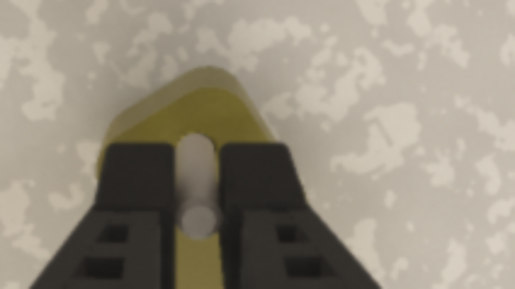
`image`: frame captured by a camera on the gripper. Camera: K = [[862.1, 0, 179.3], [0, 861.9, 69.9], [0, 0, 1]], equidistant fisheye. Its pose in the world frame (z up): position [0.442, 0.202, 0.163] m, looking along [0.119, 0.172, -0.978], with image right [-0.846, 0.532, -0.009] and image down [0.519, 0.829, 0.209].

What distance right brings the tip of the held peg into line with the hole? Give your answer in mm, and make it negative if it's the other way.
0
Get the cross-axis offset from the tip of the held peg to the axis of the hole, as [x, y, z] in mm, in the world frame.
[1.0, 2.5, 0.0]
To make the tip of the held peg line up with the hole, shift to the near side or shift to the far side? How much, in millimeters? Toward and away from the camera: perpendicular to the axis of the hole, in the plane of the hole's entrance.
Far side, 3 mm
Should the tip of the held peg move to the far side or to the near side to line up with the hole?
Far side
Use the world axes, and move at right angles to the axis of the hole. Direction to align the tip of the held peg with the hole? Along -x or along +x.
+x
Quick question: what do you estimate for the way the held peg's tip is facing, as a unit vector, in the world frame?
[-0.01, -0.03, -1.00]
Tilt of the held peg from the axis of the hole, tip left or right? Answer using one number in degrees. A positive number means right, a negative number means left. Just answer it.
0
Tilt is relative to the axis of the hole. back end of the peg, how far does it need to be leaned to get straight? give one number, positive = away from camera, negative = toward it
-2°
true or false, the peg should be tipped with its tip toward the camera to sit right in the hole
false
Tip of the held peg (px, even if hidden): (195, 149)
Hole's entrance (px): (197, 151)
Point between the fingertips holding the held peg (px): (197, 191)
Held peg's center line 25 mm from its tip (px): (198, 208)
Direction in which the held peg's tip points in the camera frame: [0.00, -0.24, 0.97]
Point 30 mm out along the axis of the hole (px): (199, 214)
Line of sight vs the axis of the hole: 17°
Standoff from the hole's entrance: 7 mm
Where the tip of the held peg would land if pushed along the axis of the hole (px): (194, 137)
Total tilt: 2°
